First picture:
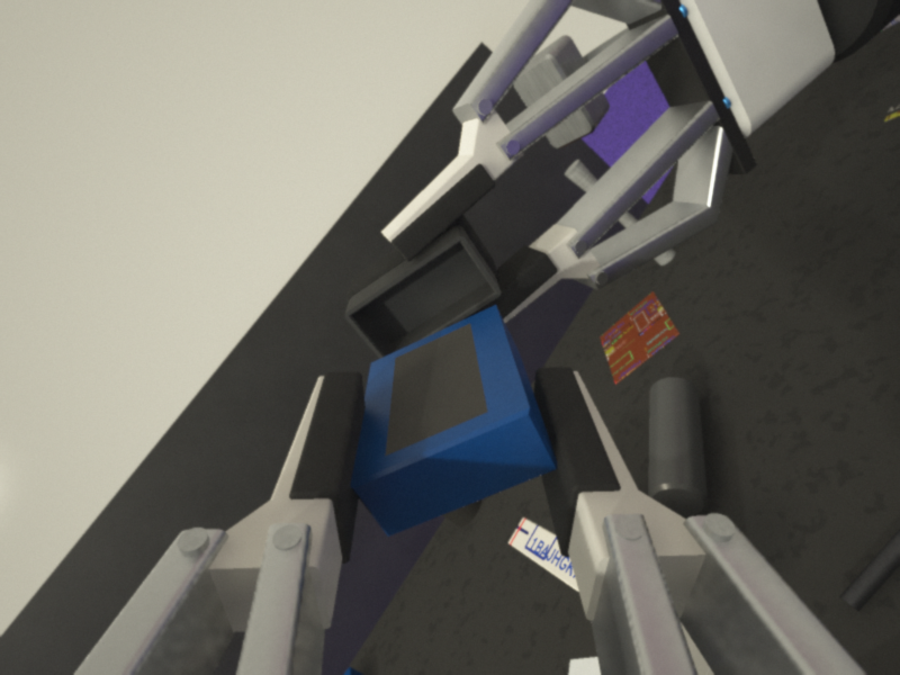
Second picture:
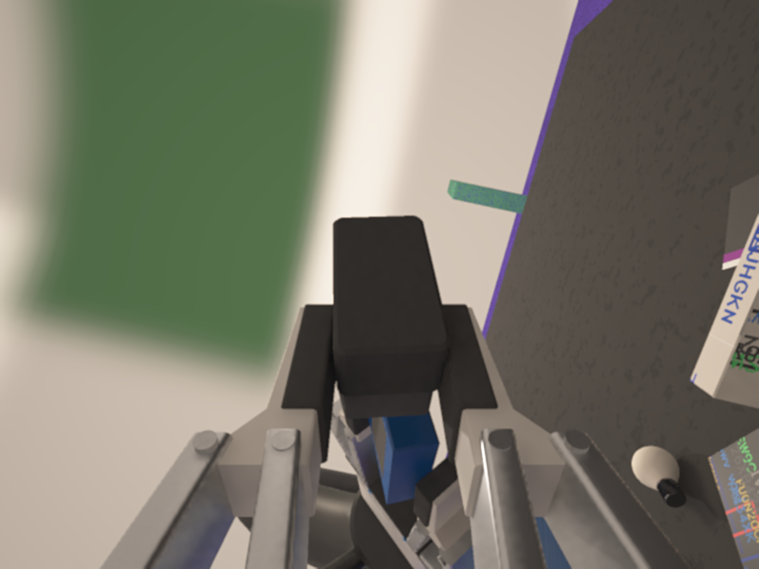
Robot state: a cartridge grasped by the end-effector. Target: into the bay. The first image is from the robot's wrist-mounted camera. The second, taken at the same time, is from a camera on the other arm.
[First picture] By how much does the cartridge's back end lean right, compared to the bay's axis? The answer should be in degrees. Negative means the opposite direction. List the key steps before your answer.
Leading end at (444, 355)
50 mm back along its center line: (453, 467)
If it were straight, that would be at (453, 467)
The difference has a component of 0.0 px right
At about 4.75 px/mm, that's 0.0 / 4.75 = 0.0 mm
Its back end leans asin(0.0 / 50) = 0° that way
Final answer: 0
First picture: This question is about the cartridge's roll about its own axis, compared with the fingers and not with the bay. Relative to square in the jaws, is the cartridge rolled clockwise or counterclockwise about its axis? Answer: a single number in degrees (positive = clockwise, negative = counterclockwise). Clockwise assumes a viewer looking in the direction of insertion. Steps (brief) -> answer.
Across its leading end, its midline runs from (387, 382) to (504, 328)
Square in the fingers, that would run from (379, 357) to (510, 354)
So it's rolled about 26° counterclockwise
Final answer: -26
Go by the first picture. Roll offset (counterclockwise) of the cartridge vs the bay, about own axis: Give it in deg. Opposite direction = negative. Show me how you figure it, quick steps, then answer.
Across its leading end, its midline runs from (387, 382) to (504, 328)
Matched to the bay, that would run from (392, 388) to (500, 321)
So it's rolled about 8° clockwise
Final answer: -8
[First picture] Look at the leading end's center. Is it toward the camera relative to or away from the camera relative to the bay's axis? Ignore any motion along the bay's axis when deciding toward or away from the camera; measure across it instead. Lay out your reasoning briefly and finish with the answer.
The first picture: leading end at (444, 355), bay at (422, 304)
The second picture: leading end at (402, 394), bay at (380, 348)
Let g be the gap along the axis, d the offset away from the first picture's camera, and s the offset to the right in the first picture
s ≈ 6.4 mm
In the first picture it looks 15.1 mm out along the axis: 0.38 g + 0.92 d - 0.04 s = 15.1
In the second picture it looks 16.6 mm out along the axis: 0.59 g - 0.51 d + 0.63 s = 16.6
Solving: g = 26.3 mm, d = 5.8 mm
Final answer: Away
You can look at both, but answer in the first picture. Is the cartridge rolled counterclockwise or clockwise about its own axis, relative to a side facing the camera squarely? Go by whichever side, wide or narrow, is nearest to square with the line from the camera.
Counterclockwise
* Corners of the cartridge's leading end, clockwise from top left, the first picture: (375, 362), (494, 307), (514, 349), (399, 400)
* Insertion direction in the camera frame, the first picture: [-0.04, -0.44, 0.90]
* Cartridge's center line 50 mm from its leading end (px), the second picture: (395, 451)
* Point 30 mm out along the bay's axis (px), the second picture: (378, 395)
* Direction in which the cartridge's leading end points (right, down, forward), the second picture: [0.02, -0.69, -0.72]
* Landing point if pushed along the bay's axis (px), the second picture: (407, 352)
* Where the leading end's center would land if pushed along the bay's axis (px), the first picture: (442, 319)
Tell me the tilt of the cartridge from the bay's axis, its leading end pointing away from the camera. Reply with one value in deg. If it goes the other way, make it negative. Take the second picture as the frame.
0
